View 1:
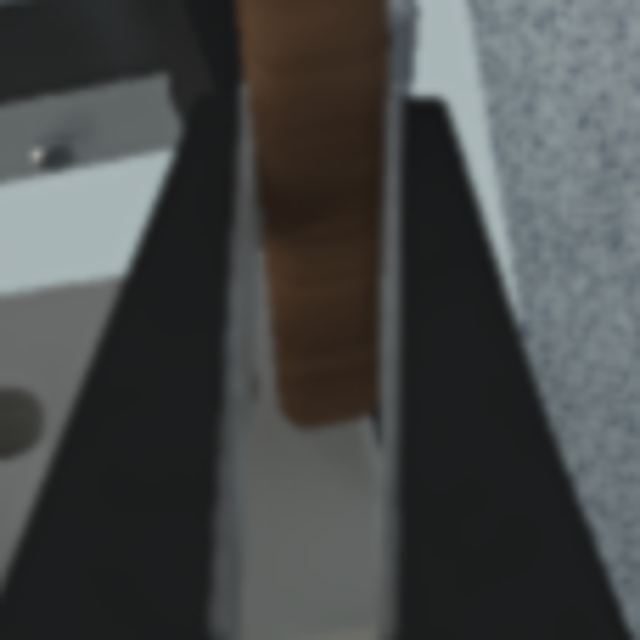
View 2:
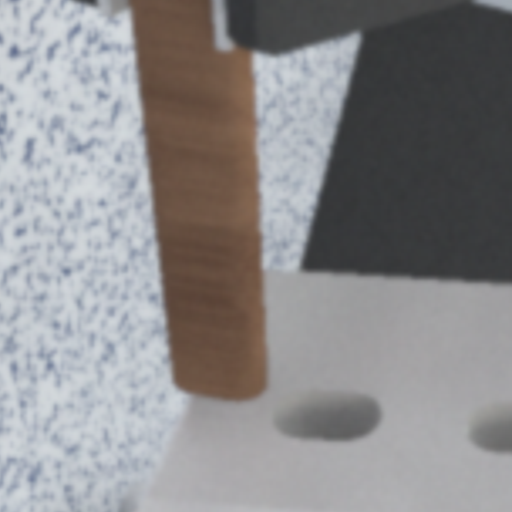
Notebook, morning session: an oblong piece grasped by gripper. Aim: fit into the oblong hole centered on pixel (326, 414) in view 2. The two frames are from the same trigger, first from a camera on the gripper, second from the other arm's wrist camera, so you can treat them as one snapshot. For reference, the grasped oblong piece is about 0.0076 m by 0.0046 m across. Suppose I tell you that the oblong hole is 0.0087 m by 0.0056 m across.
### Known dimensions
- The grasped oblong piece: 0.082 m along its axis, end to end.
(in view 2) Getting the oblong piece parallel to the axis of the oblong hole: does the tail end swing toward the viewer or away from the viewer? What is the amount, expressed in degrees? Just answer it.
toward, 1°
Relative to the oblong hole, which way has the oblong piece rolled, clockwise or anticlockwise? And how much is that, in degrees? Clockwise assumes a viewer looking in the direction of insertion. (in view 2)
clockwise, 2°
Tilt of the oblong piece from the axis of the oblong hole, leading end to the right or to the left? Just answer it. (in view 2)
left
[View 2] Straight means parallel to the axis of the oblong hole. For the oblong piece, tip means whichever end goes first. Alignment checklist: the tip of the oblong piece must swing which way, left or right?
right
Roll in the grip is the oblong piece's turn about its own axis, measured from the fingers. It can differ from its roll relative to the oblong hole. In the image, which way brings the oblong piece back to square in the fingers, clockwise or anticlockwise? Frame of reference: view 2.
clockwise
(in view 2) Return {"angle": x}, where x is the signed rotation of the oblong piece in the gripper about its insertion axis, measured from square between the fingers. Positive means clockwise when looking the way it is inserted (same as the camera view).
{"angle": -12}
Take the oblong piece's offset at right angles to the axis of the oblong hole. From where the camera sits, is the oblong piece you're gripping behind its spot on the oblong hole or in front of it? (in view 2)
Behind
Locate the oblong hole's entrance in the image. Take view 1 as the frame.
(198, 389)
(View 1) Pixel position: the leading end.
(329, 395)
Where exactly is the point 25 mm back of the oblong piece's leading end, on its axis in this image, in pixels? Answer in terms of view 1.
(323, 244)
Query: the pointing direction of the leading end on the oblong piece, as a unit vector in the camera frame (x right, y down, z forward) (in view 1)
[-0.01, 0.53, 0.85]
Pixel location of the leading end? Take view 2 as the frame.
(220, 380)
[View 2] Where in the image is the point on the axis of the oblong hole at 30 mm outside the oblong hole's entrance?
(262, 50)
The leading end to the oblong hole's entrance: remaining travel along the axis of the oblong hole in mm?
1 mm
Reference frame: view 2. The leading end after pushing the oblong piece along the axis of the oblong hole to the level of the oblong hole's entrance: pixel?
(221, 386)
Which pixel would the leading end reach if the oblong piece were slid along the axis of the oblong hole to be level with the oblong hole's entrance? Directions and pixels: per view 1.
(328, 399)
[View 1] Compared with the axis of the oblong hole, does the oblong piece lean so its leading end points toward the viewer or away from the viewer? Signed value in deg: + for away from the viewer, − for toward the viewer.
6
